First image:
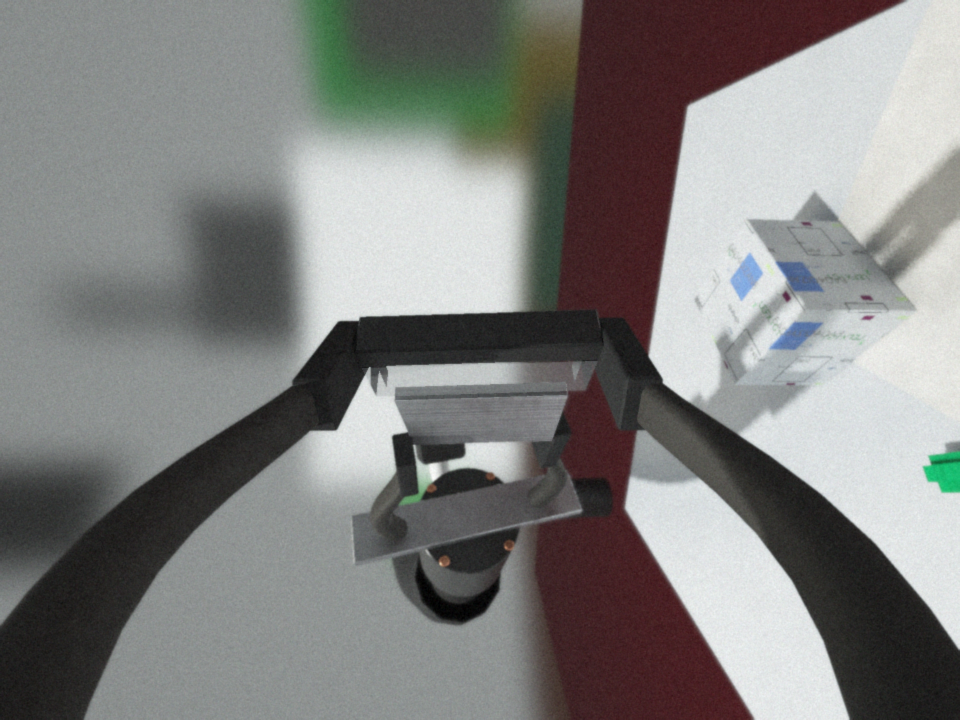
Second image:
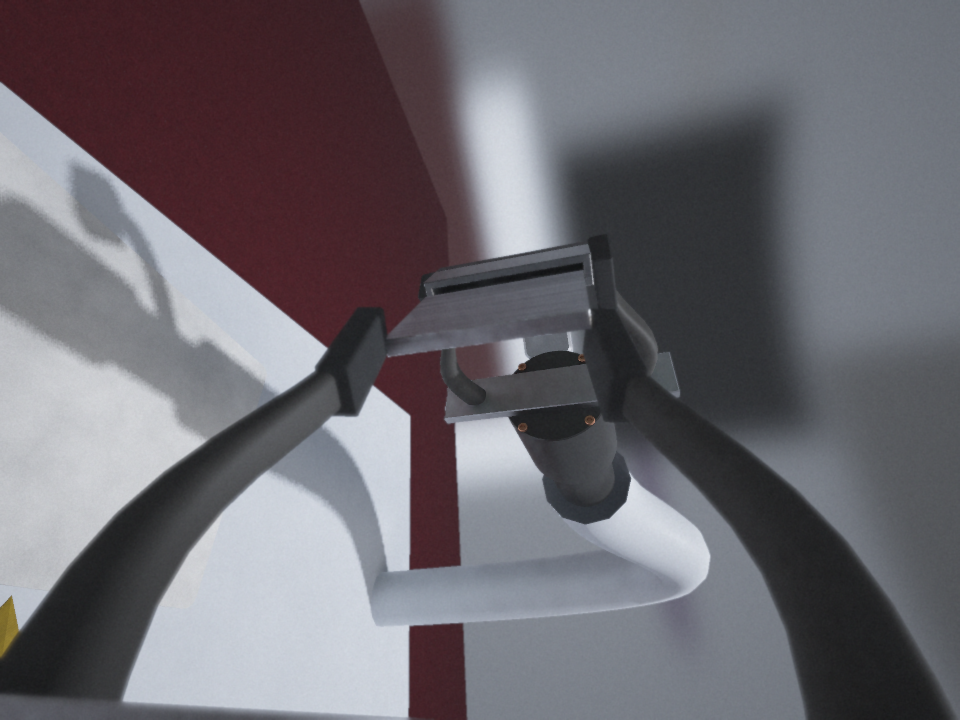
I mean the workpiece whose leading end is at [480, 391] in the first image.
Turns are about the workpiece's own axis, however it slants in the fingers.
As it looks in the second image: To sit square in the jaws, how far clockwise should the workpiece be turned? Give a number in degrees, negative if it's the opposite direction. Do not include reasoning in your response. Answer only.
11.9
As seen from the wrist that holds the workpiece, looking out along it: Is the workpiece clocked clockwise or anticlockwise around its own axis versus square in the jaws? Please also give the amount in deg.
anticlockwise, 11.9°
